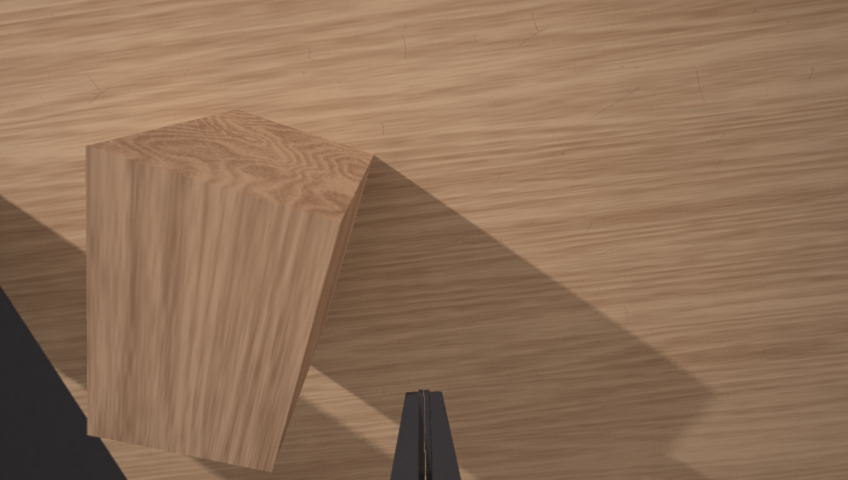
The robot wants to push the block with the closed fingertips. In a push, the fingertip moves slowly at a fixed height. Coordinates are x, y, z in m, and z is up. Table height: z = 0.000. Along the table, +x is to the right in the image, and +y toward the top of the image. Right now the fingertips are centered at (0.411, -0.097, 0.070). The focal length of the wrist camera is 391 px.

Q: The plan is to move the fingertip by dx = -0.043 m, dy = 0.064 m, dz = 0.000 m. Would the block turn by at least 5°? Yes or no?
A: Yes

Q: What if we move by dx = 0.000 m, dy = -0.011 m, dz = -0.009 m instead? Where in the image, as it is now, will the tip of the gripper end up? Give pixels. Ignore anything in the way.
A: (423, 403)

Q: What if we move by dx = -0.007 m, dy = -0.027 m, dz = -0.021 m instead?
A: (409, 409)

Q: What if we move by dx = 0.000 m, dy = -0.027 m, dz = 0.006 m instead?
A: (424, 463)
